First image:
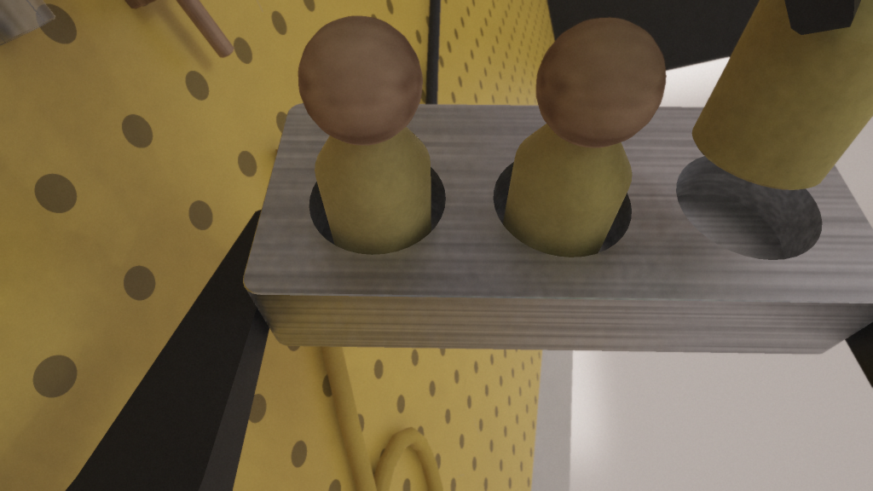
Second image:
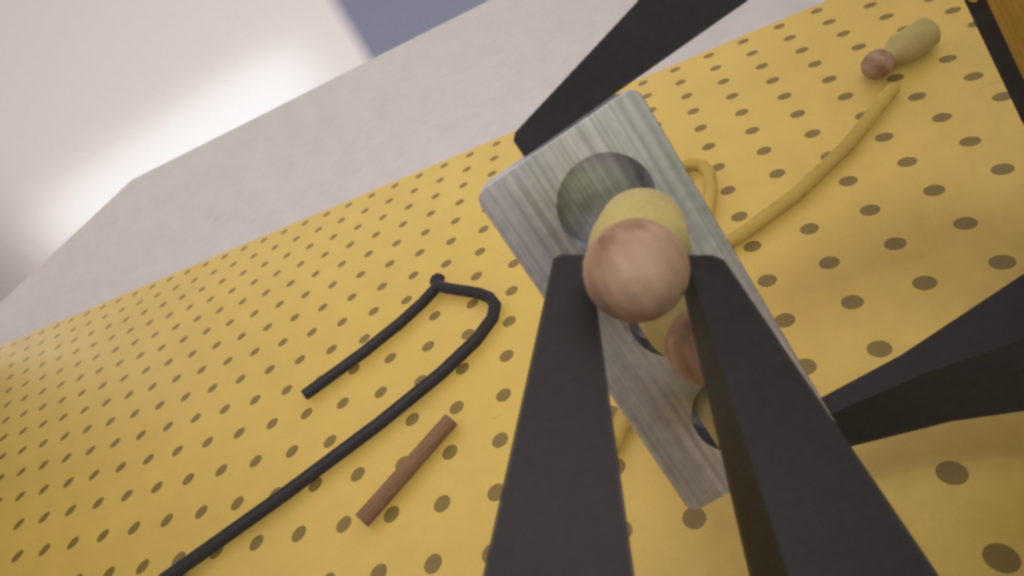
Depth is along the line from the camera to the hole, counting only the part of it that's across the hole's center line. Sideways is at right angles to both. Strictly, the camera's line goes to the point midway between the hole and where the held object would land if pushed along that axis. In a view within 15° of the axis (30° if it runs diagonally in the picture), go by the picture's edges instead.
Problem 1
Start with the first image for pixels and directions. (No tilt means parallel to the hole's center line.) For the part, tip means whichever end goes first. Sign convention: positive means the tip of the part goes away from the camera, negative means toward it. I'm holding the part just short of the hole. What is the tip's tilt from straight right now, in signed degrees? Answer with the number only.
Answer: -13
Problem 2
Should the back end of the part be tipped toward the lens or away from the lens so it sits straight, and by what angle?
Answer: Toward the lens, 13°
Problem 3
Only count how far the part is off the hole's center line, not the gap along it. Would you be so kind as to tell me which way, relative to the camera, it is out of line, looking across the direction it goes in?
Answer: Toward the camera
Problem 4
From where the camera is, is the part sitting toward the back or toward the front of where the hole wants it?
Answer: front
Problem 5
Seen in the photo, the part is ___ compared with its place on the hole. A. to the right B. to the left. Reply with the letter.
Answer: B
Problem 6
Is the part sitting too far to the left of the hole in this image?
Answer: Yes
